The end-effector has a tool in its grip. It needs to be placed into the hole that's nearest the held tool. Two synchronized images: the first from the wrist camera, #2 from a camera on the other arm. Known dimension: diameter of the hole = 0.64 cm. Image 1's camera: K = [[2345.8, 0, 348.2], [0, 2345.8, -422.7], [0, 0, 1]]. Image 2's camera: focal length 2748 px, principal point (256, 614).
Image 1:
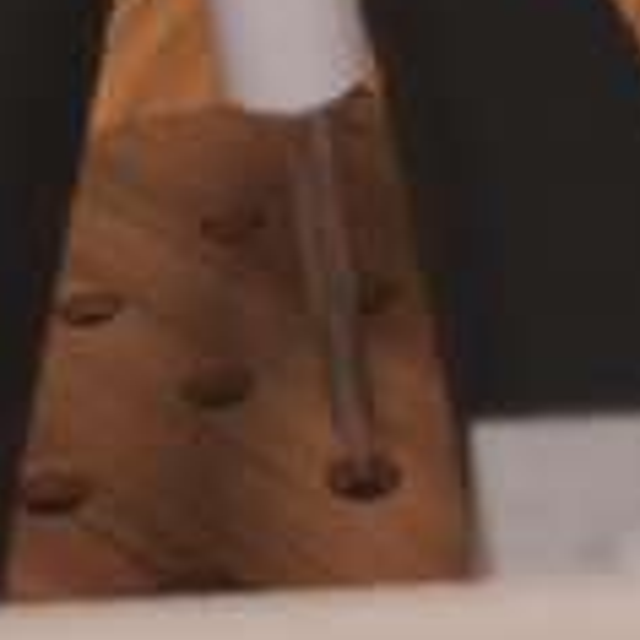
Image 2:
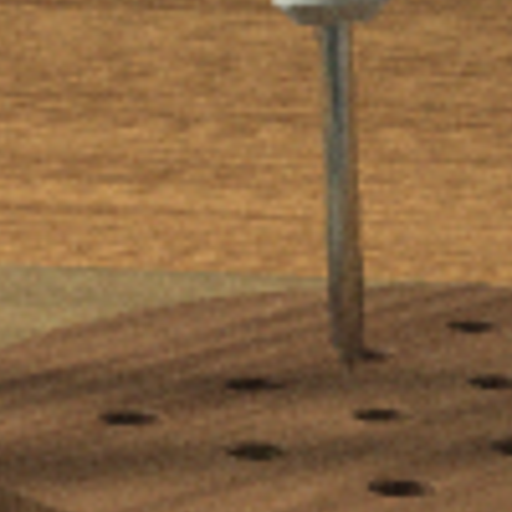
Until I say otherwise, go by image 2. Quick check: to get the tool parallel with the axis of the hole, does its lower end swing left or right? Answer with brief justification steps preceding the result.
Lower end at (350, 387)
30 mm back along its center line: (337, 97)
If it were straight, that would be at (351, 99)
The difference has a component of 14.6 px left
At about 9.82 px/mm, that's 14.6 / 9.82 = 1.5 mm
Its upper end leans asin(1.5 / 30) = 3° that way, so its lower end points right
Final answer: left
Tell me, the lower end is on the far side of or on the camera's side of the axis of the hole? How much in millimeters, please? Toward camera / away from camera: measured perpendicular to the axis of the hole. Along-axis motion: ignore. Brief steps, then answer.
Image 2: lower end at (350, 387), hole at (385, 414)
Image 1: lower end at (363, 472), hole at (363, 473)
Let g be the gap along the axis, d the offset away from image 2's camera, and s the offset to the right in image 2
s ≈ -3.7 mm
In image 2 it looks 2.8 mm out along the axis: 0.97 g + 0.26 d = 2.8
In image 1 it looks 0.0 mm across the axis (right is positive): -1.0 d + 0.1 s = 0.0
Solving: g = 3.0 mm, d = -0.4 mm
Final answer: 0.4 mm to the camera's side
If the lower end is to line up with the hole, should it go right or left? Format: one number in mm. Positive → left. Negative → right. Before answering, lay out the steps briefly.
Lower end at (350, 387), hole at (385, 414)
Gap along the axis ≈ 3.0 mm
Pushed straight in, it lands at (349, 414)
Its miss has a component of 35.2 px left
Scale that way ≈ 9.49 px/mm
Offset = 35.2 / 9.49 = 3.7 mm
Final answer: -3.7
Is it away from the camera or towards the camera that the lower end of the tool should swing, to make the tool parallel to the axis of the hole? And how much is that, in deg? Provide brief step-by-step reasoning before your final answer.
If it were straight, the tool would be seen about 75° from end-on
It's seen about 80° from end-on
Its upper end leans 80 - 75 = 5° away from the camera, so its lower end points towards the camera
Final answer: 5° away
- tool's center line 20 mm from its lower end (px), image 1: (329, 275)
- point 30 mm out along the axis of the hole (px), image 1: (343, 167)
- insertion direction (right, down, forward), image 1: [0.06, 0.95, 0.29]
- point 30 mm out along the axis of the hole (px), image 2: (387, 128)
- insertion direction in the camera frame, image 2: [0.01, 0.94, 0.33]
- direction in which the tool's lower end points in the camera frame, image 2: [0.05, 0.97, 0.25]
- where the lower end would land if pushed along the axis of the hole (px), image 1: (365, 502)
